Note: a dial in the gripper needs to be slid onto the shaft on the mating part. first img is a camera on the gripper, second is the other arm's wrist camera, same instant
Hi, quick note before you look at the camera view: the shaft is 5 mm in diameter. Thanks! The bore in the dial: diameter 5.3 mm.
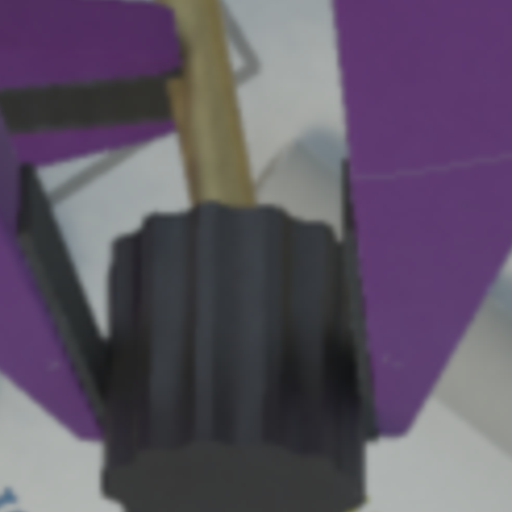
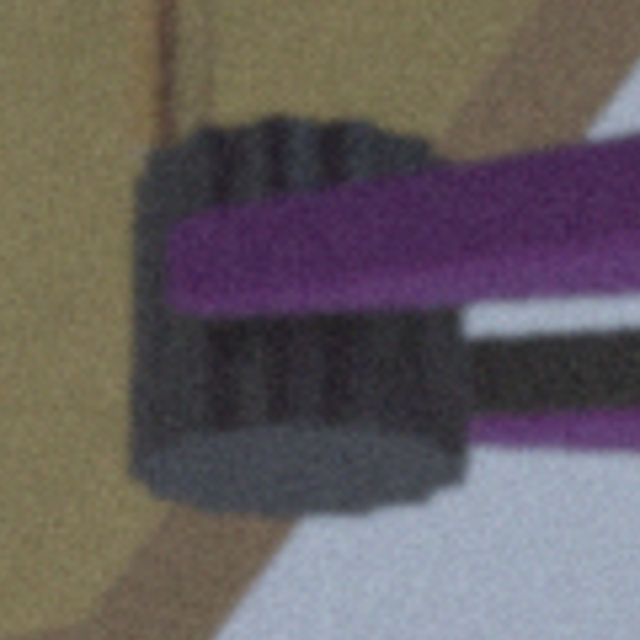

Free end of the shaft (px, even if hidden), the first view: (239, 294)
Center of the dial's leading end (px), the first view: (237, 269)
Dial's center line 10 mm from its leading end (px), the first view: (235, 404)
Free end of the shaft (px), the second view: (170, 154)
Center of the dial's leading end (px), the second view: (298, 182)
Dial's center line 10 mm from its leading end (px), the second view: (299, 355)
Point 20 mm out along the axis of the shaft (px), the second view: (168, 521)
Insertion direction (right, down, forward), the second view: [-0.01, -0.98, 0.17]
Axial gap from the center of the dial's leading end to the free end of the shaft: 1.7 mm
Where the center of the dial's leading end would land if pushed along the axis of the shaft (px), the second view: (297, 151)
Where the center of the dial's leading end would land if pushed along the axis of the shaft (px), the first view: (233, 247)
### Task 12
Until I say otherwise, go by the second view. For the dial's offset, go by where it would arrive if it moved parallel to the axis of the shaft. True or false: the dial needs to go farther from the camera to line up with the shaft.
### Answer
True
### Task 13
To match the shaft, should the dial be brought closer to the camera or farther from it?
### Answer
Farther
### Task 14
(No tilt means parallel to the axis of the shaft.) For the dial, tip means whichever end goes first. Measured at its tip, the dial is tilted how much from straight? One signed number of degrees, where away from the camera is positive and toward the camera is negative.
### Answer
+10°
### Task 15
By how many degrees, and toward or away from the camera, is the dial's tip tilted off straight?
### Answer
10 degrees, away from the camera.
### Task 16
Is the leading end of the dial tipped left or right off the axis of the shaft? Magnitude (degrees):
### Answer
0°
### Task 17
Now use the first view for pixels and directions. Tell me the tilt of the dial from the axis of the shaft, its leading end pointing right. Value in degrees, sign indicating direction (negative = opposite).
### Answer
10
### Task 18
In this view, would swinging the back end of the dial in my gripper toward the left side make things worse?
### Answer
Yes
